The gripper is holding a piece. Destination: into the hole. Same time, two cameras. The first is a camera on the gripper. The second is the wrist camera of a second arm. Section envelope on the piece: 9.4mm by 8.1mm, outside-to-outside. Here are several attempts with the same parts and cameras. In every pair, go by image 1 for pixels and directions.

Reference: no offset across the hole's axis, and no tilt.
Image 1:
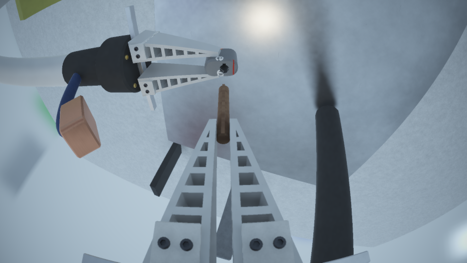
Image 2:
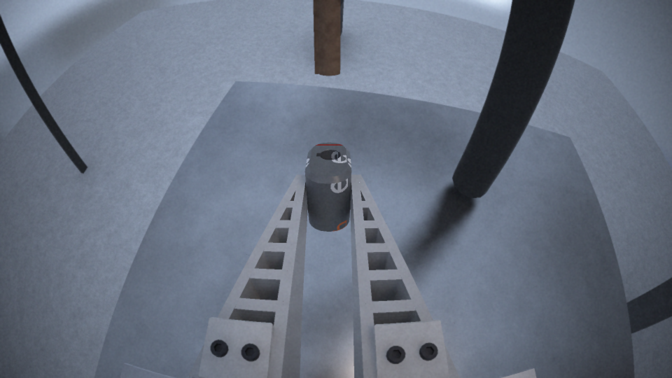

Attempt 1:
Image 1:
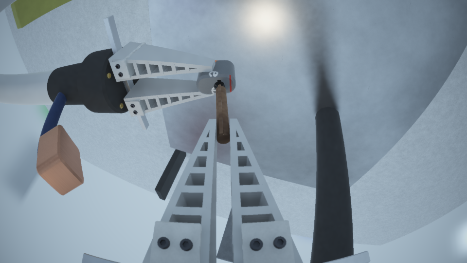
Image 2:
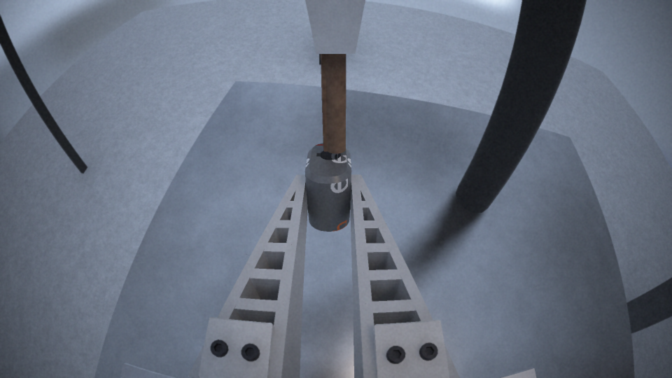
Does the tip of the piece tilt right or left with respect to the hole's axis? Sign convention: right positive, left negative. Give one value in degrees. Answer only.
-3
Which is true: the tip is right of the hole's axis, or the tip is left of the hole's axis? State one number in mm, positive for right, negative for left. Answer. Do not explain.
1.2
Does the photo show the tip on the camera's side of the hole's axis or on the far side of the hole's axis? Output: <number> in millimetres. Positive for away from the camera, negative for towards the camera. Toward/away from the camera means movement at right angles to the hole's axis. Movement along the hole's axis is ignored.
2.4
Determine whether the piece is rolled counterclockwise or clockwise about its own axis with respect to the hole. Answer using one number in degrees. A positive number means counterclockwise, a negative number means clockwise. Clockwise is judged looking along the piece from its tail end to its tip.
11
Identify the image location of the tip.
(220, 90)
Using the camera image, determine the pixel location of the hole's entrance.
(219, 86)
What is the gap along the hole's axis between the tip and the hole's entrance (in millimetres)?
2.0

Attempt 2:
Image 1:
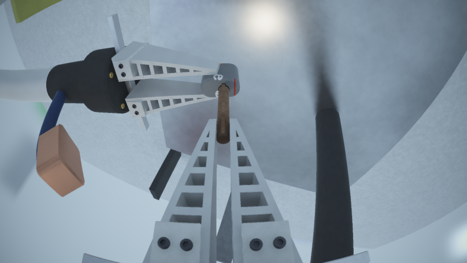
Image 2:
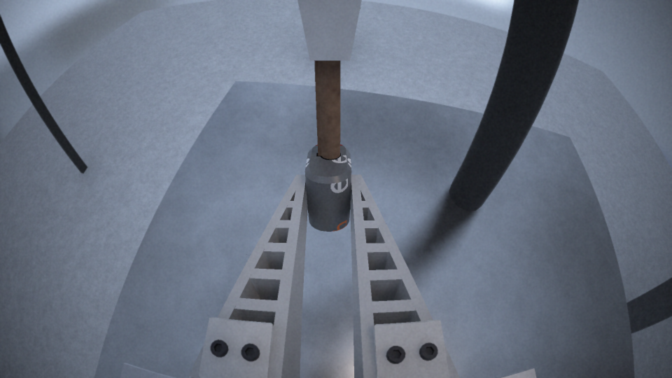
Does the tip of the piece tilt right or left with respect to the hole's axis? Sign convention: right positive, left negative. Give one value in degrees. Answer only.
0
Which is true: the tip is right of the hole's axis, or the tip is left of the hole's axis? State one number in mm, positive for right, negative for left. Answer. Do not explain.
-0.1
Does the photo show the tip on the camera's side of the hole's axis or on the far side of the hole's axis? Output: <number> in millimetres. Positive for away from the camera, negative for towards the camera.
0.2
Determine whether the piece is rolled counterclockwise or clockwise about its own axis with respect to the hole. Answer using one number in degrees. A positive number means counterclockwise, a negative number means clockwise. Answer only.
0
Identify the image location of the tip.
(223, 90)
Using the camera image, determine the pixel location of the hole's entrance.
(223, 89)
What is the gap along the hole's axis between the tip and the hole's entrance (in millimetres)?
0.2

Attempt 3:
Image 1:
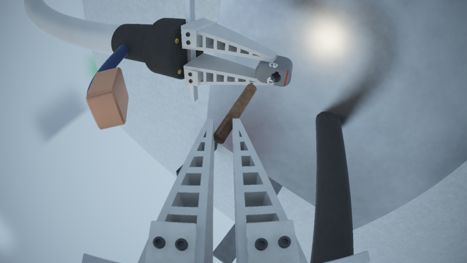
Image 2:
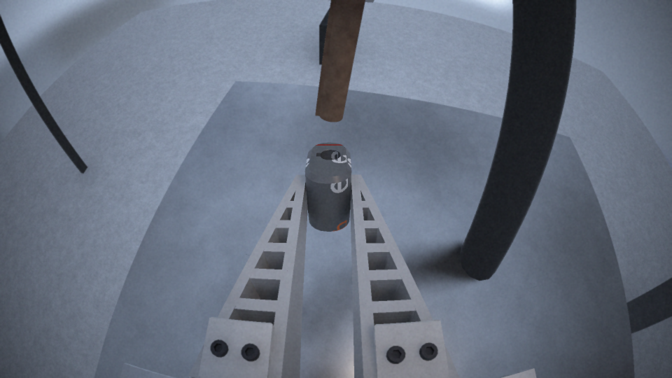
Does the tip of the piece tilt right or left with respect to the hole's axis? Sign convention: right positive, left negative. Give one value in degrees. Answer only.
7
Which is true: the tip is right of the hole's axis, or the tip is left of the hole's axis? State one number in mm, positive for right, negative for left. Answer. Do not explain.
-15.1
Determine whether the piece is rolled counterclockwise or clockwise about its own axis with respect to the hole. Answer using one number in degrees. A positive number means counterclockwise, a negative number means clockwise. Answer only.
1
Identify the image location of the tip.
(251, 88)
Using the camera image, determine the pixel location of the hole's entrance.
(275, 77)
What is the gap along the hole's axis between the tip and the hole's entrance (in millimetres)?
24.2
